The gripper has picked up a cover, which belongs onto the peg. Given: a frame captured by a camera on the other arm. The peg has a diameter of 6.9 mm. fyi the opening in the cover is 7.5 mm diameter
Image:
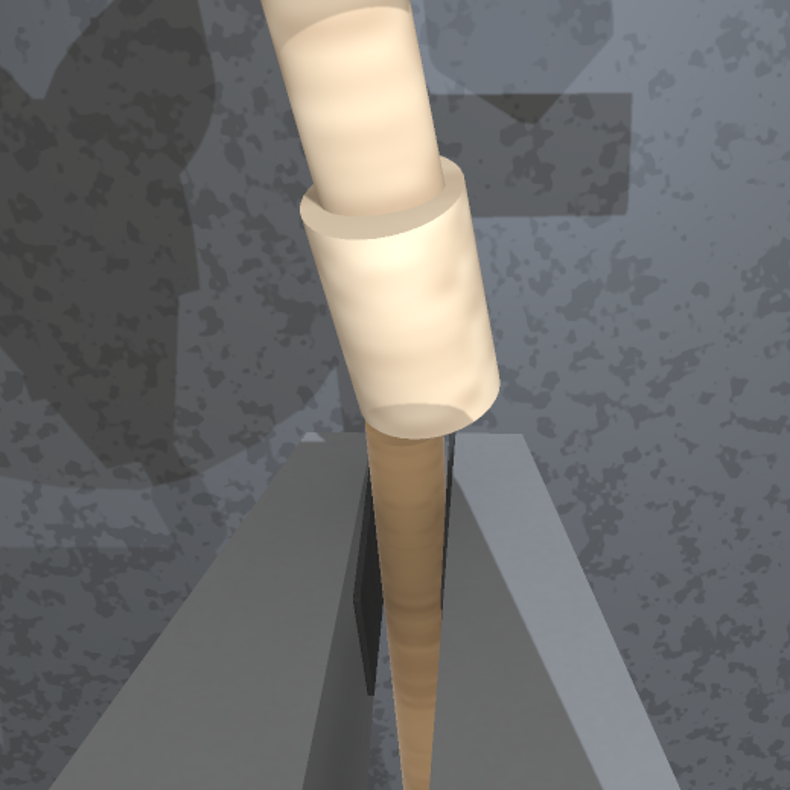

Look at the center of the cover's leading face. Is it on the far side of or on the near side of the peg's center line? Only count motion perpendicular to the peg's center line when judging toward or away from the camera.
Near side
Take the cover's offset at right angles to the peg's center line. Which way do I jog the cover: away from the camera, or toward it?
away
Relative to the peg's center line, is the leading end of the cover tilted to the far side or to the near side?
Far side
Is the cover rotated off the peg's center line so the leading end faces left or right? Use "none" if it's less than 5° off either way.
Right
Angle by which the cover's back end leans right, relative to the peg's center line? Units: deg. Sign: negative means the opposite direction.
-8
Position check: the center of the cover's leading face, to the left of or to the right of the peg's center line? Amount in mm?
2 mm right
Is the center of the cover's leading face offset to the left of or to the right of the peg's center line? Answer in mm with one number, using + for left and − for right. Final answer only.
-2
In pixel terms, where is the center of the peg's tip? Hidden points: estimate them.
(404, 421)
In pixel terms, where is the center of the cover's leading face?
(429, 393)
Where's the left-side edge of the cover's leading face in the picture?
(360, 405)
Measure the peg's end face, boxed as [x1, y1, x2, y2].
[365, 398, 443, 446]
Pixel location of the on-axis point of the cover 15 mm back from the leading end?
(392, 238)
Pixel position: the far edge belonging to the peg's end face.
(403, 398)
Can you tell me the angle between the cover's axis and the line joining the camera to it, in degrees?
52
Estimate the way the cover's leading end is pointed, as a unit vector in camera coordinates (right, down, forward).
[0.14, 0.67, 0.73]
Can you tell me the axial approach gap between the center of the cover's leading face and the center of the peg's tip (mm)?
4
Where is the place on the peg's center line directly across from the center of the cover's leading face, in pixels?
(401, 384)
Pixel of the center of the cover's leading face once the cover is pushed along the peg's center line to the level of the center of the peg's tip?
(431, 430)
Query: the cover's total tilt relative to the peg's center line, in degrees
9
